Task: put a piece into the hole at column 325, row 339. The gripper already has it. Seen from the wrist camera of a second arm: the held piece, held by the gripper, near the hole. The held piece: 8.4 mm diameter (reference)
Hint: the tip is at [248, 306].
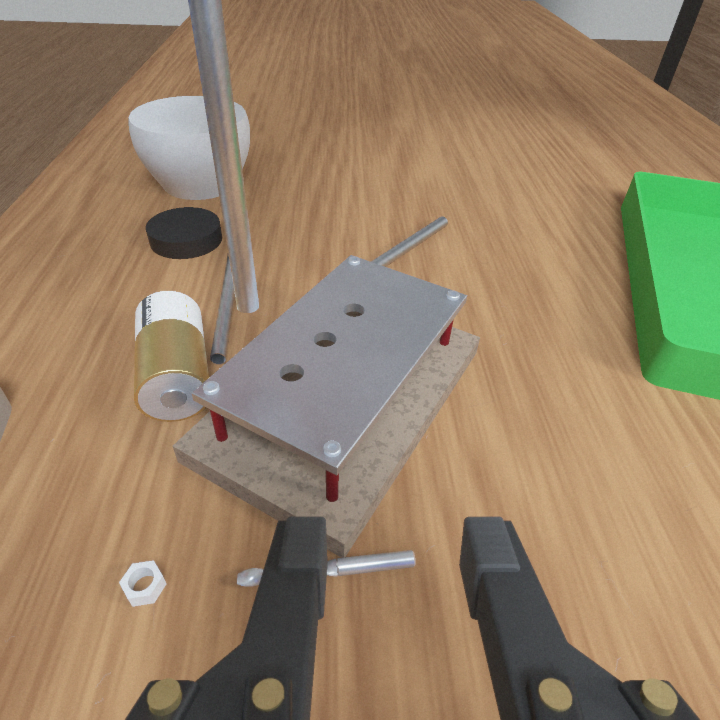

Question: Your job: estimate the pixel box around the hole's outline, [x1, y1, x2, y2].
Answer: [313, 331, 336, 346]

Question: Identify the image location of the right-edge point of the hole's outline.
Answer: [336, 338]

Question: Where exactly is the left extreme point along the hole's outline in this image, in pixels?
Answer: [313, 340]

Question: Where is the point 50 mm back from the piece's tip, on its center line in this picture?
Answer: [230, 180]

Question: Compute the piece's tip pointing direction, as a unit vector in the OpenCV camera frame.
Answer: [-0.03, 0.74, 0.67]

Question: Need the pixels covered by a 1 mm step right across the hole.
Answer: 2.3

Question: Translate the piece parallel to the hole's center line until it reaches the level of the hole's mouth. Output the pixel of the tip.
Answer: [255, 361]

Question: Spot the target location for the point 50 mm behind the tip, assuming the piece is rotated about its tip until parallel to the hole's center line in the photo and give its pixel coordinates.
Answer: [231, 181]

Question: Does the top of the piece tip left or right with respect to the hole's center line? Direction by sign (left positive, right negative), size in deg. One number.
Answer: 0

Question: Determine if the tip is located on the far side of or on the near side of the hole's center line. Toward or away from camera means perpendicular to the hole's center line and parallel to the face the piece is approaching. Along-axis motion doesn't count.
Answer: near side

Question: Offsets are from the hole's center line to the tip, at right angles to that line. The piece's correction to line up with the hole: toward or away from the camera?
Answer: Away

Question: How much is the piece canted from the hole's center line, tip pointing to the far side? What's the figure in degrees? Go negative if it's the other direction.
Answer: -1

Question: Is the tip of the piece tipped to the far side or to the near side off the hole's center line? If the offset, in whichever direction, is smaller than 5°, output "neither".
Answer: neither

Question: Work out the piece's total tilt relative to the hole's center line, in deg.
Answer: 1°
